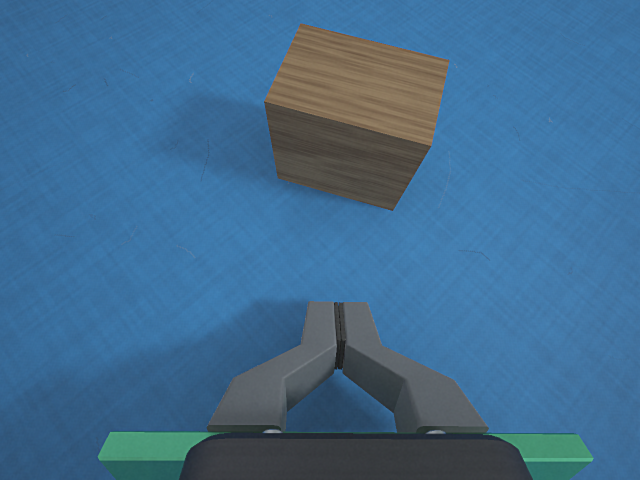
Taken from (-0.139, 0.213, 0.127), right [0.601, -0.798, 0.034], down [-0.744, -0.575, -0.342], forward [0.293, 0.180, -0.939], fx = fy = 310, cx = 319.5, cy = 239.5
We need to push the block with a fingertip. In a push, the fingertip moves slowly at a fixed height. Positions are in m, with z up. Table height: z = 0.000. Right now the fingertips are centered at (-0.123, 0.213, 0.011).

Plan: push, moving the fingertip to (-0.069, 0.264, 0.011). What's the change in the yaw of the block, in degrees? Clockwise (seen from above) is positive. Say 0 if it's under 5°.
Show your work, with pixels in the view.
The push goes from (336, 317) to (314, 148).
In the view, it goes mostly up.
The center of mass is at (351, 127). Projected to the push's height, it's at (348, 146).
The push's line passes left of the center of mass.
Pushing up, left of the center of mass, turns it clockwise.
Answer: 17
